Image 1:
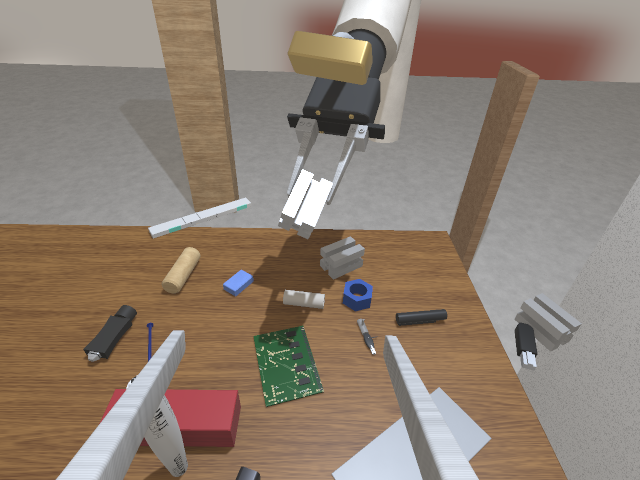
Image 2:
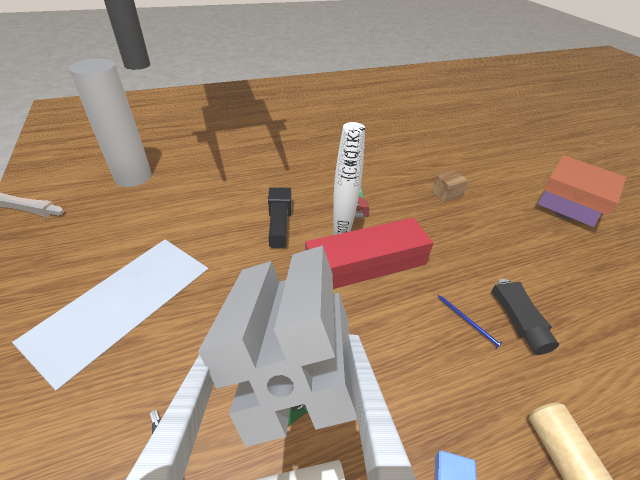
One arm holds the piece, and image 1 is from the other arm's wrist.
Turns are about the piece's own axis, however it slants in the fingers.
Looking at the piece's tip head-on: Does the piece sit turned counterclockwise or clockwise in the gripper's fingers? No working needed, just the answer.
Clockwise
